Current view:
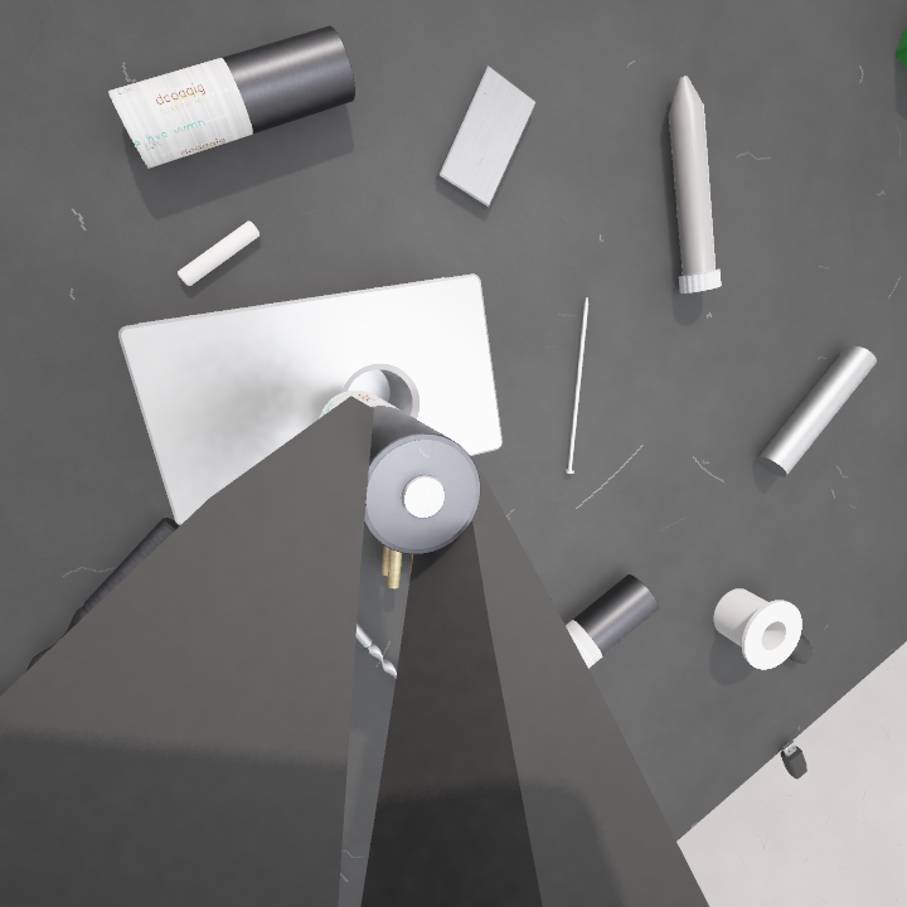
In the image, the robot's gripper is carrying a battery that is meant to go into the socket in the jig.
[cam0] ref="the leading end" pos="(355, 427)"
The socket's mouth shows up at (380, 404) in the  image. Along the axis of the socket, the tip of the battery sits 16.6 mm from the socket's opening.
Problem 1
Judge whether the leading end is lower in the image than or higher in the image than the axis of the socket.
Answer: Lower

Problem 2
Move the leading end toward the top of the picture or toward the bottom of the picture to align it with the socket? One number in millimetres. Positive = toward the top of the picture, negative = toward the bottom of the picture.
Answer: 3.9

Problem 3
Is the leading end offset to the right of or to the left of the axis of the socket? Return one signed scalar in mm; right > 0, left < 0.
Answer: -10.6

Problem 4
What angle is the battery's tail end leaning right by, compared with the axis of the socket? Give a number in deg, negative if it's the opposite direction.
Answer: 0

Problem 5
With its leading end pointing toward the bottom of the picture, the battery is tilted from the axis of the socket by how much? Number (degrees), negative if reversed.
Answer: 0

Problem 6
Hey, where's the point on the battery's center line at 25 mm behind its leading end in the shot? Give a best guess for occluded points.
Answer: (372, 444)

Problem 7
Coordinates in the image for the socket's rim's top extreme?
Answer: (379, 369)

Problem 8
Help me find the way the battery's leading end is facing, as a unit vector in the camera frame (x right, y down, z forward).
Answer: [-0.32, -0.20, 0.93]

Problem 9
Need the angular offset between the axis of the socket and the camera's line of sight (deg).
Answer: 13

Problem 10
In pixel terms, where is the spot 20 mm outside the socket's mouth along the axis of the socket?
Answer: (395, 413)

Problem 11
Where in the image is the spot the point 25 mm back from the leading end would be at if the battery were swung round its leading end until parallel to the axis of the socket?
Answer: (372, 444)

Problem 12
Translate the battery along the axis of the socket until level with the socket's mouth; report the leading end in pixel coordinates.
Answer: (347, 418)

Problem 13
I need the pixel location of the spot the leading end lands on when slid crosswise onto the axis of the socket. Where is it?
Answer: (392, 411)
